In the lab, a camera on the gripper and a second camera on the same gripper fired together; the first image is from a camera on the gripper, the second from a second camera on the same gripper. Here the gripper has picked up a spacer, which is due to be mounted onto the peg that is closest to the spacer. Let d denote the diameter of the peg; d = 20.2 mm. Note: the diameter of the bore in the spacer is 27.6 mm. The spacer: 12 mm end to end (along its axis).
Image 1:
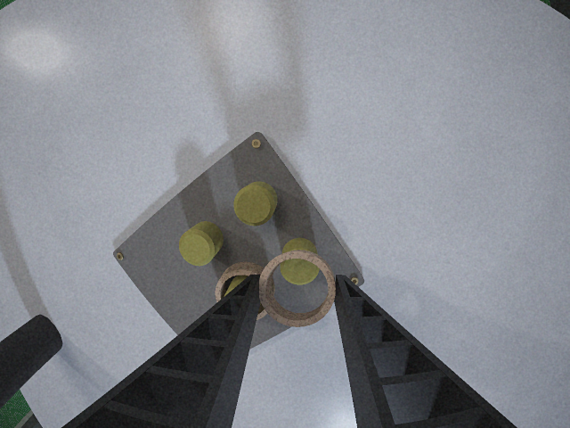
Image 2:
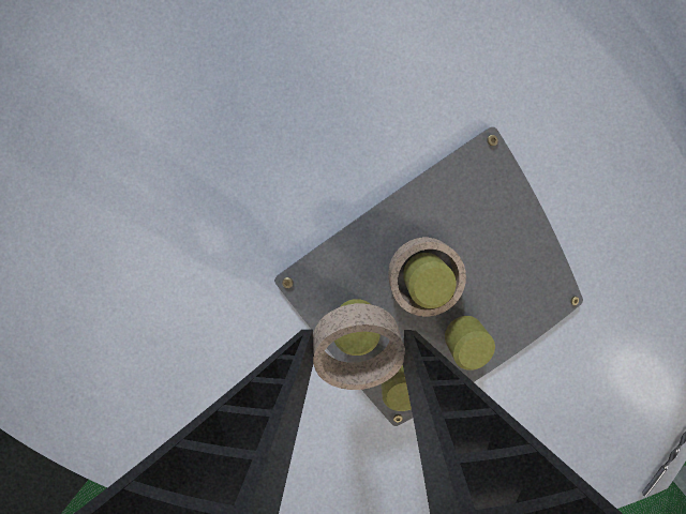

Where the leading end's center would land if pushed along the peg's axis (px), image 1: (299, 276)
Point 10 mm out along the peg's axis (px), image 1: (299, 276)

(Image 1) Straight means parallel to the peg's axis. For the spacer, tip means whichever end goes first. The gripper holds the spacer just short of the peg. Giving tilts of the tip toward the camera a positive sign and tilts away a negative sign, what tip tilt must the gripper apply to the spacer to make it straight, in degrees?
+16°
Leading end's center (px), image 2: (356, 337)
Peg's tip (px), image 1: (299, 268)
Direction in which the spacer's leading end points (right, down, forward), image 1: [0.17, 0.07, 0.98]
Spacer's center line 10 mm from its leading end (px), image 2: (359, 355)
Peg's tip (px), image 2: (356, 337)

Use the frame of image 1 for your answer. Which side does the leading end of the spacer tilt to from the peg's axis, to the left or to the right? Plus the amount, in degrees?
Right, 7 degrees

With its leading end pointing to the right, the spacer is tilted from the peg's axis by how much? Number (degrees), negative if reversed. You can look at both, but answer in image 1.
7
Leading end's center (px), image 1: (299, 285)
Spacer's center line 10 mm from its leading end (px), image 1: (296, 289)
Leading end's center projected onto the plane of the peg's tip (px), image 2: (356, 327)
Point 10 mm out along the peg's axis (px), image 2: (356, 348)

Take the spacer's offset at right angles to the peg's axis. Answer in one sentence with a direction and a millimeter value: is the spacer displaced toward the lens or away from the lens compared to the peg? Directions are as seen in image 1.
It is displaced 4.5 mm away from the lens.

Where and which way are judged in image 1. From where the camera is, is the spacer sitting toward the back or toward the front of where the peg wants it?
back

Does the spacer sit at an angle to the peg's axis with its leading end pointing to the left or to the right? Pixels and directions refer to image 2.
Left

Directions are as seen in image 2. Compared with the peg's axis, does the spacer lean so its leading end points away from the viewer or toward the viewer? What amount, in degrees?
Toward, 16 degrees
